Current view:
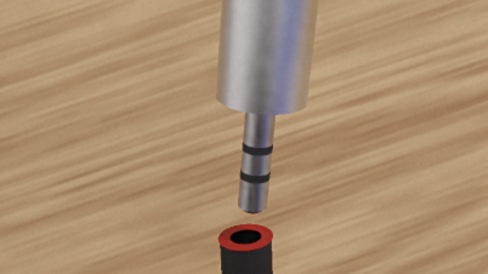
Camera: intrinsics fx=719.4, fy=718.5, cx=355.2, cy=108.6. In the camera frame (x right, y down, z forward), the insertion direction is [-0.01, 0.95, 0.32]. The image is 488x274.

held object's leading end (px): x=252, y=208
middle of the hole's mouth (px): x=245, y=237
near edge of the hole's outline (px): x=246, y=244
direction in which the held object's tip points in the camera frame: [-0.13, 0.94, 0.33]
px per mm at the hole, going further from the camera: 3.9
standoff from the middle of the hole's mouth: 4.6 mm
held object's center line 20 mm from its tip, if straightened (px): x=245, y=45
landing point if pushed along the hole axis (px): x=253, y=242
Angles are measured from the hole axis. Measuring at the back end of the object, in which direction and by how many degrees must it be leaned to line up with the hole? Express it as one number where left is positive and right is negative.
+6°
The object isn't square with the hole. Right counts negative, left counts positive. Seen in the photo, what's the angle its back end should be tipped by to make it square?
6°
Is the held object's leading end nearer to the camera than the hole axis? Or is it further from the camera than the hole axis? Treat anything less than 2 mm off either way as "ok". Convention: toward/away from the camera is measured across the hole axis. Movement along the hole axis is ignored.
ok
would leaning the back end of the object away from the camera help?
yes
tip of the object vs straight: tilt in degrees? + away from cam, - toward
+2°
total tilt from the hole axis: 7°
